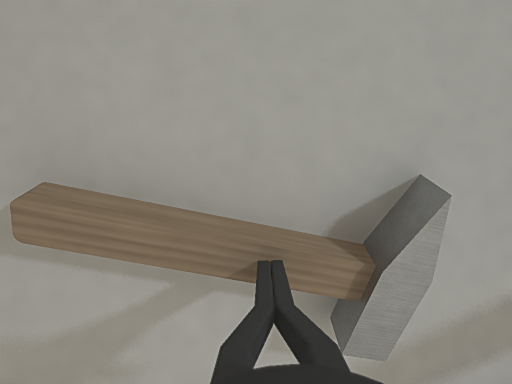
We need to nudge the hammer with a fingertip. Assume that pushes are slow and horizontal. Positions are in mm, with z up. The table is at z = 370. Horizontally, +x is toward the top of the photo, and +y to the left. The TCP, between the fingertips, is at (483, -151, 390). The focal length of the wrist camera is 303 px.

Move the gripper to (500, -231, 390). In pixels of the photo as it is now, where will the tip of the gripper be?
(436, 240)

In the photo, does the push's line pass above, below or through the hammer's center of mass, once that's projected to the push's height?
Above it

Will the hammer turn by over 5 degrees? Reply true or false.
true
